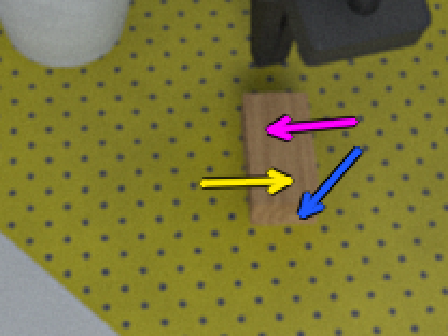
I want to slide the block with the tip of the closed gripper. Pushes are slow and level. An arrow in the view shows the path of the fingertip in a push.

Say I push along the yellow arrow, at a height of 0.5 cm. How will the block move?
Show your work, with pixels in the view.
The push goes from [203, 183] to [288, 180].
In the view, it goes mostly right.
The center of mass is at [279, 157]. Projected to the push's height, it's at [277, 163].
The push's line passes below the center of mass.
Pushing right, below the center of mass, turns it counterclockwise.
Answer: It slides, and turns counterclockwise by about 35° (seen from above).
